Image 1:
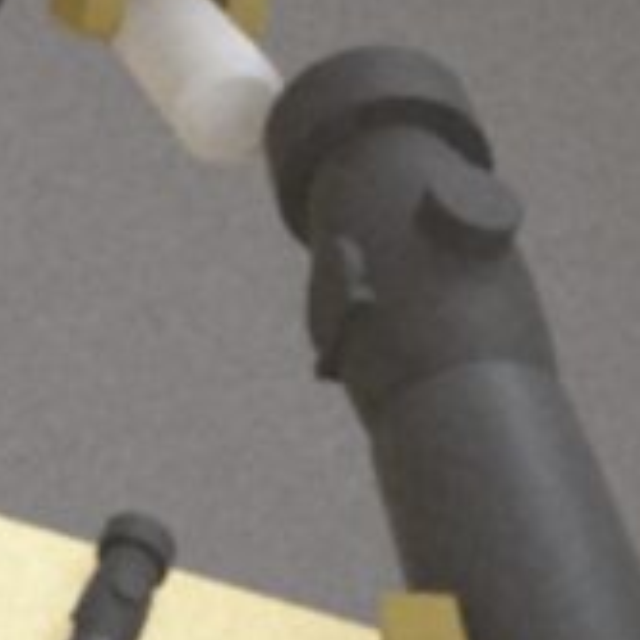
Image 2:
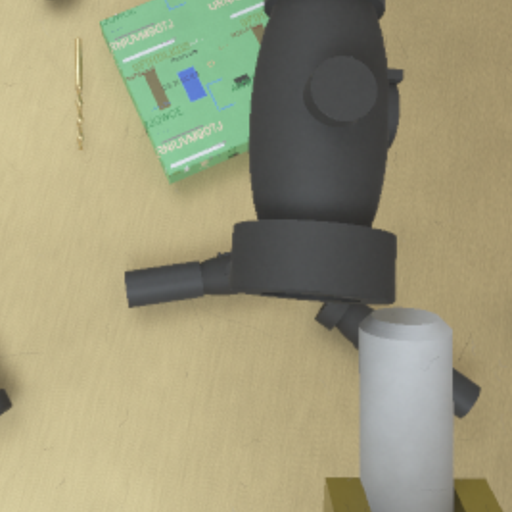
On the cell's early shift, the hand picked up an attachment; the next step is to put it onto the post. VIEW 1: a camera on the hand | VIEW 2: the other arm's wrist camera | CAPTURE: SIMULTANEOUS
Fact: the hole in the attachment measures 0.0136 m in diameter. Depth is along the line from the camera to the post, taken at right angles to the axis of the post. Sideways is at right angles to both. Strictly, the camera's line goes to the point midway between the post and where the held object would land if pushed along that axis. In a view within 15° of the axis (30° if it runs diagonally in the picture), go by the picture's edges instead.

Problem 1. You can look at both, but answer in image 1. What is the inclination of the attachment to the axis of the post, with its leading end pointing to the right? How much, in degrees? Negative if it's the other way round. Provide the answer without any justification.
16
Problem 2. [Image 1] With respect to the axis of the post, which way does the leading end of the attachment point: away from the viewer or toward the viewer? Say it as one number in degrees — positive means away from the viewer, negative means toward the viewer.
-4
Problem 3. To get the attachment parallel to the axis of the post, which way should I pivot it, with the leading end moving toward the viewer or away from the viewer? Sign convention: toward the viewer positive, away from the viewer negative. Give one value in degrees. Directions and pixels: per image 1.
-4
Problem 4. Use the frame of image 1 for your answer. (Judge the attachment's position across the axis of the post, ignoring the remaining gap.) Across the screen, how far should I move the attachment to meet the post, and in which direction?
9.2 mm to the left
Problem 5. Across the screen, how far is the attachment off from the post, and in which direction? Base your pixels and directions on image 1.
9.2 mm to the right
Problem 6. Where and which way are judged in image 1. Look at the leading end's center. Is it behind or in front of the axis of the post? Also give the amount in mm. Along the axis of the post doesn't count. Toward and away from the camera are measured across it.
Behind, 10.0 mm
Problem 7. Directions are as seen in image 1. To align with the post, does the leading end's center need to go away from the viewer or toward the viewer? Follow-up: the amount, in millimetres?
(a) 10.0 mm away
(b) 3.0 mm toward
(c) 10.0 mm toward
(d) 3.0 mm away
c
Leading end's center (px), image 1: (366, 129)
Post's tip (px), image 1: (236, 115)
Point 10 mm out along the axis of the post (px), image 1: (269, 155)
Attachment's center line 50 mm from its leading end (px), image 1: (501, 518)
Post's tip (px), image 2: (405, 315)
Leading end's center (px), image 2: (310, 297)
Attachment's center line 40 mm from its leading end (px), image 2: (323, 22)
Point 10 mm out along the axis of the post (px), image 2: (404, 244)
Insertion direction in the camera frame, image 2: [0.01, 1.00, 0.03]
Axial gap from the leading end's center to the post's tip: 3.2 mm
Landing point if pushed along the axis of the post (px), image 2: (310, 321)
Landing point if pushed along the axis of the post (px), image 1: (354, 117)
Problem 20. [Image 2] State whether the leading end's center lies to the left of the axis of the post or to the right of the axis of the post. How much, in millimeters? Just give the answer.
Left, 12.7 mm
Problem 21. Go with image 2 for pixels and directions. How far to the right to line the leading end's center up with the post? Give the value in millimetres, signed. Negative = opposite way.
12.7
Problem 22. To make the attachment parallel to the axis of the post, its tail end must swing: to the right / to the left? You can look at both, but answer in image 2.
Left
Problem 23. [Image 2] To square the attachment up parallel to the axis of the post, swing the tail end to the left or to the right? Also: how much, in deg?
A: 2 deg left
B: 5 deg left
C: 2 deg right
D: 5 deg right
A
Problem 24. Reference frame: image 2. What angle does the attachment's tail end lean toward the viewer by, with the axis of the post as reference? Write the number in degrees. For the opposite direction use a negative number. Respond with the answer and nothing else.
-17
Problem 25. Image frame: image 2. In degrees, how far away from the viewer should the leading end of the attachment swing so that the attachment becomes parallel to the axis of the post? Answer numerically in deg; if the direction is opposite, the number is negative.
17
